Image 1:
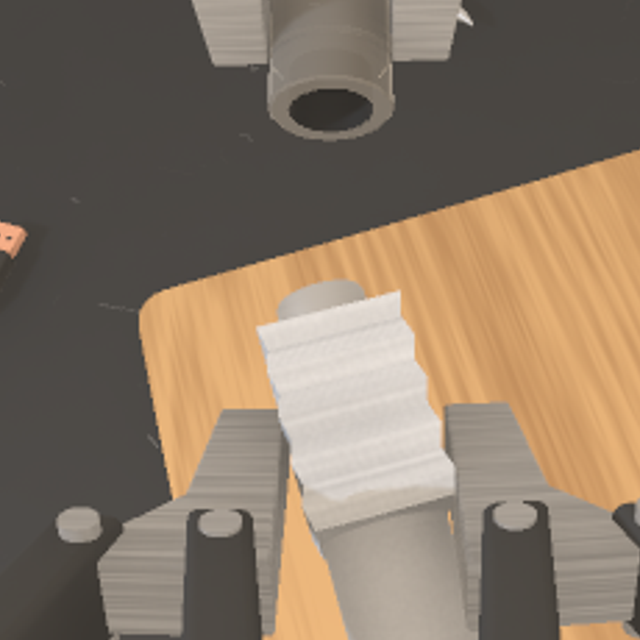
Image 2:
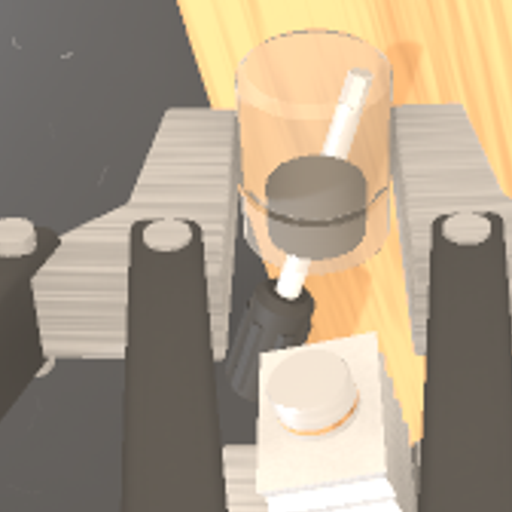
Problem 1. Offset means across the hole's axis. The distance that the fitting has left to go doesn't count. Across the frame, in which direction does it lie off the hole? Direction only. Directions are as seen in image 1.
left
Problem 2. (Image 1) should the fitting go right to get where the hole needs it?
yes
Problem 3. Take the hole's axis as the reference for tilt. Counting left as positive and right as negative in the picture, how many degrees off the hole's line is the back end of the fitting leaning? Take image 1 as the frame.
-14°
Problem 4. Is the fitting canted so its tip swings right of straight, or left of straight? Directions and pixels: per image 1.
Left
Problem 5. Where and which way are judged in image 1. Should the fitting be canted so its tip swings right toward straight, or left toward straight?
Right
